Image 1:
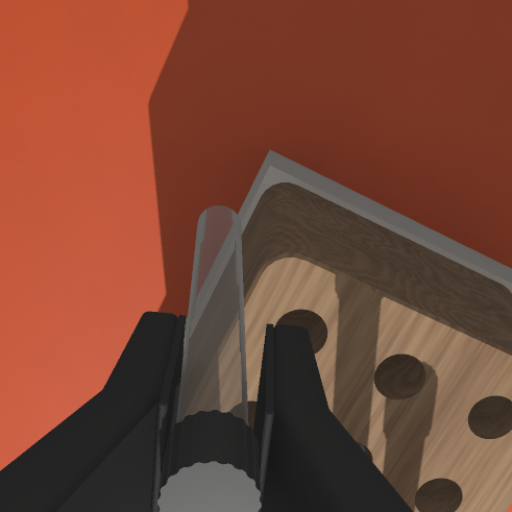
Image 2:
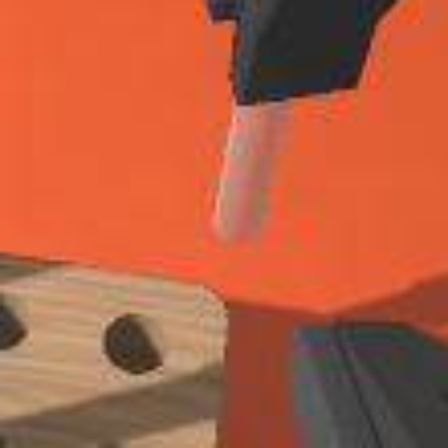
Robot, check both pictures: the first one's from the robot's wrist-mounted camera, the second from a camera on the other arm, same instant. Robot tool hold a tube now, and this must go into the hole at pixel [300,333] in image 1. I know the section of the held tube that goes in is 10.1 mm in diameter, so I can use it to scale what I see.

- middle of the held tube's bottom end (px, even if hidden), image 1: (219, 224)
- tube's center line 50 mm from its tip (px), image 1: (216, 318)
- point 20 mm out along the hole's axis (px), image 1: (304, 371)
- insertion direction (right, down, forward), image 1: [-0.07, -0.39, 0.92]
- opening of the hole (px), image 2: (135, 343)
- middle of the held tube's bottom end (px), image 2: (236, 225)
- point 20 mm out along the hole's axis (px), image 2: (141, 298)
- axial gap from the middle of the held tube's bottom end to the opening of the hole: 1.8 mm
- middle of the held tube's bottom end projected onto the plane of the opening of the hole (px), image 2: (235, 230)
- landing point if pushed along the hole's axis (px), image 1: (219, 222)
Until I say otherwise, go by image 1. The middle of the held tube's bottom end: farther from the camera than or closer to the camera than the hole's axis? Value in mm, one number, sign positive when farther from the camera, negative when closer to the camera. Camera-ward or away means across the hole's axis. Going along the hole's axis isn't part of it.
-29.0
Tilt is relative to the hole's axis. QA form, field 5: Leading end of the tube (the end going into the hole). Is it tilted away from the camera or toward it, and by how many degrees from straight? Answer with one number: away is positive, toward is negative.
-2°
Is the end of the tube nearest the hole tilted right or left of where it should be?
left
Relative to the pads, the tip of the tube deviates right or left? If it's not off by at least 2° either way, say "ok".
left
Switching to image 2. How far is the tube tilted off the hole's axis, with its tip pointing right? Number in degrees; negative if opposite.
0
